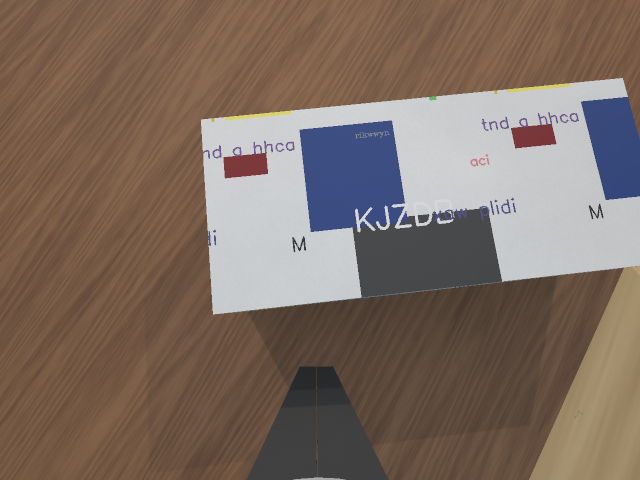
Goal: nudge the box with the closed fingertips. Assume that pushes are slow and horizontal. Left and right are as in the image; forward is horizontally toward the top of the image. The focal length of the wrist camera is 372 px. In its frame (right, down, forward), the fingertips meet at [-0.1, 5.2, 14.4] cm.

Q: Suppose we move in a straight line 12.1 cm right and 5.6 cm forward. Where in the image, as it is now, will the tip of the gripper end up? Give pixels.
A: [608, 231]

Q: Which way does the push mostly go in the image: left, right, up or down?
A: right

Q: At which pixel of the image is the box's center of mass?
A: [409, 210]

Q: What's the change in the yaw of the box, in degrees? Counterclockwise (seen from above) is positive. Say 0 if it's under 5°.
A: 10
